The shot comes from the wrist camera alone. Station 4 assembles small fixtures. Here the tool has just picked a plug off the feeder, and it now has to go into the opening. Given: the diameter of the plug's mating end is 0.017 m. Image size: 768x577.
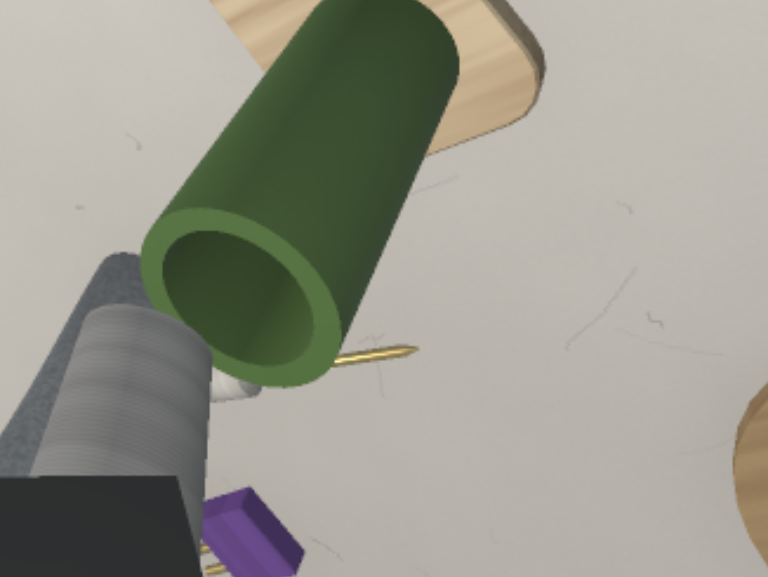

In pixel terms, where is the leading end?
(146, 343)

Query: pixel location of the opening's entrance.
(234, 298)

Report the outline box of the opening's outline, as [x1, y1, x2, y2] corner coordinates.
[162, 230, 313, 365]

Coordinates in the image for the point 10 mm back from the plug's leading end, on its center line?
(127, 437)

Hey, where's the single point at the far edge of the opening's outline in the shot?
(206, 342)

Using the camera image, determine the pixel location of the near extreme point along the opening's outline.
(265, 250)

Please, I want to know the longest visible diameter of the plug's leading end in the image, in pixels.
135

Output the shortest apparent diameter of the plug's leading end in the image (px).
66

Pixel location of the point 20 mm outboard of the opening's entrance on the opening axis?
(158, 428)

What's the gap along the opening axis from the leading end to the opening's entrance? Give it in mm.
13 mm

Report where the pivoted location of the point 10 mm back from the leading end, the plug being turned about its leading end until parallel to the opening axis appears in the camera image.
(102, 411)

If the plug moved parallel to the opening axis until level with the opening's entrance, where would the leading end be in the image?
(194, 269)

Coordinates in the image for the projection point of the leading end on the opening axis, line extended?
(189, 376)

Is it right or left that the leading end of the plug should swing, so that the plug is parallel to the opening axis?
right

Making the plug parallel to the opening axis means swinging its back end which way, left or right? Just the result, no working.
left

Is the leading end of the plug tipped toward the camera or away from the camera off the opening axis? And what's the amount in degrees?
9 degrees toward

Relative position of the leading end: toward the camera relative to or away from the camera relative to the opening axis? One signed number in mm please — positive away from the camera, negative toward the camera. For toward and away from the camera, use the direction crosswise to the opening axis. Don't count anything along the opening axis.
0

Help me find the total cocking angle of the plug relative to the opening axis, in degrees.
21
